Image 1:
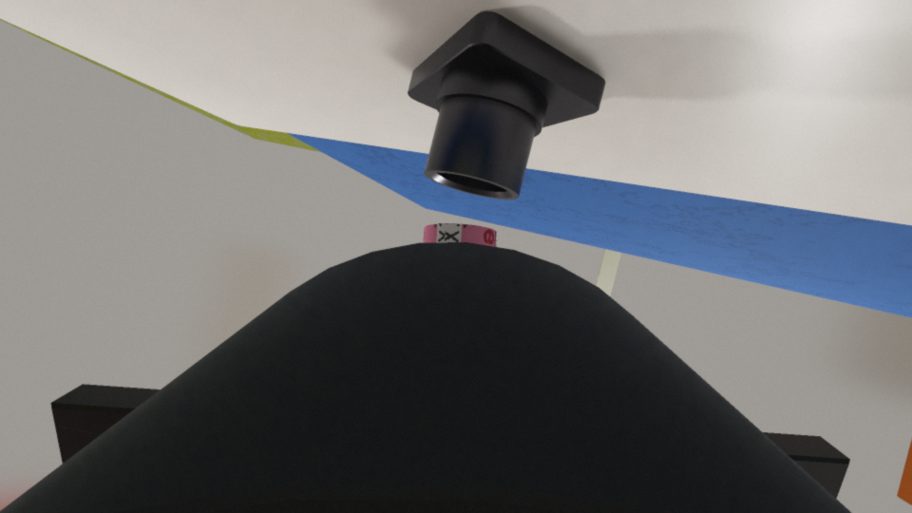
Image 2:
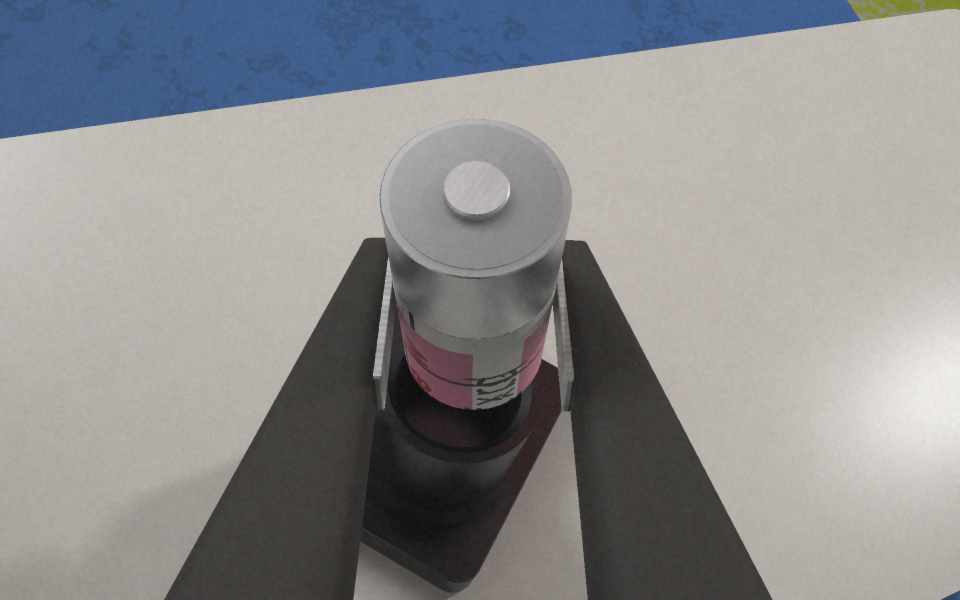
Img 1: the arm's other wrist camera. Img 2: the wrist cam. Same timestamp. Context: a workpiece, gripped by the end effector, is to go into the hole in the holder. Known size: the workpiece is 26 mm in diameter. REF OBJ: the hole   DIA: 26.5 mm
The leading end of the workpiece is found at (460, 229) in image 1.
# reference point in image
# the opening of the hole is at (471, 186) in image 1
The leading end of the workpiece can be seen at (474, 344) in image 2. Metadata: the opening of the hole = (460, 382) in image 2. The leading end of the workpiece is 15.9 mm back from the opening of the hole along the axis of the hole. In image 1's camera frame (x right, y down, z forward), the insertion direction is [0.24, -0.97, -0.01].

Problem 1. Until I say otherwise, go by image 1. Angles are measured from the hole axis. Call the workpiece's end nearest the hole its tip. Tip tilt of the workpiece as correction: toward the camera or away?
As correction, the tip should be tilted 6° toward the camera.

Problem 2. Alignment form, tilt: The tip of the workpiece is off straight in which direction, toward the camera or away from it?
The tip is off straight by 6° away from the camera.

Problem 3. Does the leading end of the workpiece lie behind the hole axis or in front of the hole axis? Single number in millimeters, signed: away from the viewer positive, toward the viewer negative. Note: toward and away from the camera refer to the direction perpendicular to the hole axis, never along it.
0

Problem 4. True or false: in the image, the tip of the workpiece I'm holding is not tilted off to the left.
False

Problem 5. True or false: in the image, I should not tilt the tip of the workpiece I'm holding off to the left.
True

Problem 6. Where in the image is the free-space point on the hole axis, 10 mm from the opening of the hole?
(464, 213)

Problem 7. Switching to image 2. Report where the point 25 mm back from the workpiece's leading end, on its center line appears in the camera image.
(474, 281)

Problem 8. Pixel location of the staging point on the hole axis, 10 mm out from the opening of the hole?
(469, 360)

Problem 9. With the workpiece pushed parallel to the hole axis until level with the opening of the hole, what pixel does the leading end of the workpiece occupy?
(460, 382)

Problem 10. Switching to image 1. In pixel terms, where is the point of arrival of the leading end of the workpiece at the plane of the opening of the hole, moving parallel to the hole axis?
(471, 186)
